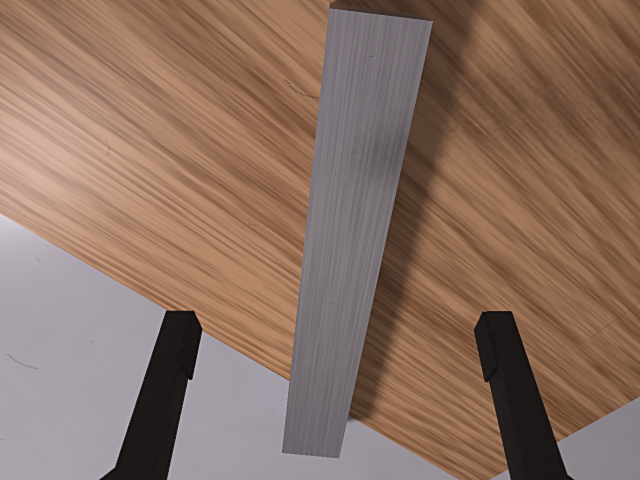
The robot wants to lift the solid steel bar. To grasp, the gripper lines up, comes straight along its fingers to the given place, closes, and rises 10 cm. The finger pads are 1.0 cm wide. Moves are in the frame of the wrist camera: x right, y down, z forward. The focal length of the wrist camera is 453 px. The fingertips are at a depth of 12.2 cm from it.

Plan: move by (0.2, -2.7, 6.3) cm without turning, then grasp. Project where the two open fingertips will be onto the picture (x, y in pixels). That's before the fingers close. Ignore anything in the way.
(243, 226) and (427, 225)

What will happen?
It swings in the fingers, since they grip too far from its center of mass.
